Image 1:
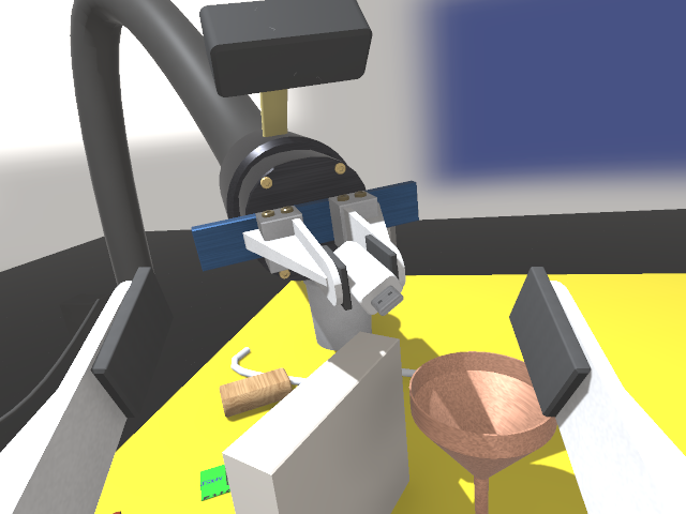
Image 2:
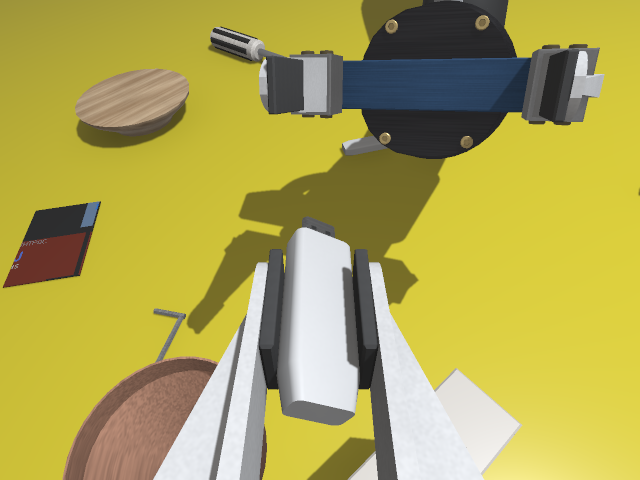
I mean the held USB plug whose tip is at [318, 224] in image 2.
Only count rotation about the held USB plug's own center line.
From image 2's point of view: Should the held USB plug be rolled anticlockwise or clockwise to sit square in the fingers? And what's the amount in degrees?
Anticlockwise, 28°
